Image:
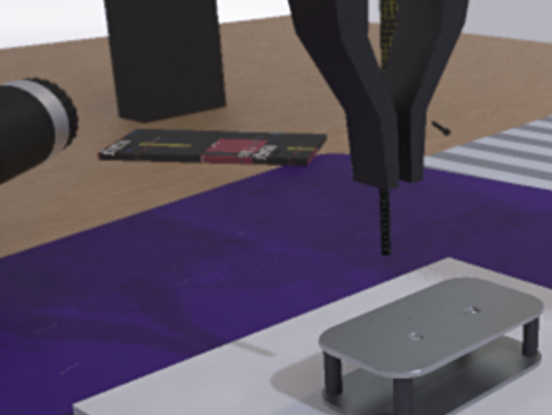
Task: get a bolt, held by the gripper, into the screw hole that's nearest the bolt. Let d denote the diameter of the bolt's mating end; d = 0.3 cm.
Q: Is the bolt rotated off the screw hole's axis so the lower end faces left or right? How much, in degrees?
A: 0 degrees
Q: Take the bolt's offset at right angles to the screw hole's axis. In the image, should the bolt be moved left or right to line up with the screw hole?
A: Right
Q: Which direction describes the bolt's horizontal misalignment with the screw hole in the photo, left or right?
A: Left
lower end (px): (386, 254)
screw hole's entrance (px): (416, 336)
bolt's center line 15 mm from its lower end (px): (384, 201)
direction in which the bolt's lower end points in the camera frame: [-0.01, 0.91, 0.41]
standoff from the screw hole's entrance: 24.2 mm
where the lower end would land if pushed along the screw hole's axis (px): (387, 335)
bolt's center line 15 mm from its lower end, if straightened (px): (385, 200)
